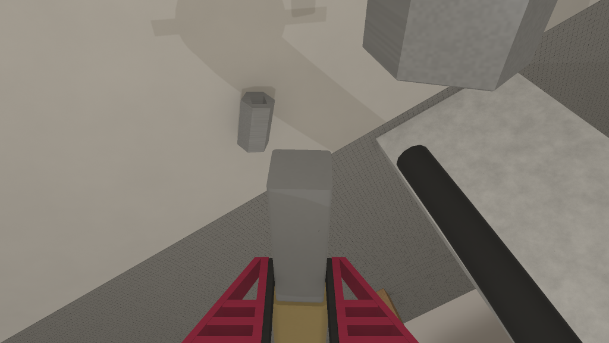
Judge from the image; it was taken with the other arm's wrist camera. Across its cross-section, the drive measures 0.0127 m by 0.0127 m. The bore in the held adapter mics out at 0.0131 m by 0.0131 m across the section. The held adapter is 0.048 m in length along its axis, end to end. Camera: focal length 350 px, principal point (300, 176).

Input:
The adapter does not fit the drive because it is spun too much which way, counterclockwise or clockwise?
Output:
counterclockwise

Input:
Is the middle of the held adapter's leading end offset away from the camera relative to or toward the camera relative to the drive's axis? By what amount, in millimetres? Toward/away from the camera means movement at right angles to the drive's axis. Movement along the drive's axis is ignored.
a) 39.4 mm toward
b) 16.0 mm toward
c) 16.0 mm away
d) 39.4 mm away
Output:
c

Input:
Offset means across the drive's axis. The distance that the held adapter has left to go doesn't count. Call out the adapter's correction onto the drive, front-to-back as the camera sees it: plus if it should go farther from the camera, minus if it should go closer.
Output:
-16.0 mm

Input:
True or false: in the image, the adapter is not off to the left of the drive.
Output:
True

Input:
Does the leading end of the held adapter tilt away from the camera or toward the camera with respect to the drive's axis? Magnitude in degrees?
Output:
0 deg

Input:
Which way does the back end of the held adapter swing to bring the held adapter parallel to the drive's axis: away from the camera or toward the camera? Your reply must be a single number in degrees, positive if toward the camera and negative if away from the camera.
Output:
0
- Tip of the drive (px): (300, 168)
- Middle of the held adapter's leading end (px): (441, 56)
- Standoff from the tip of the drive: 19.0 mm
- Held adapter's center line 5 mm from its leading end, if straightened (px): (449, 28)
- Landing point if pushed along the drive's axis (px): (419, 139)
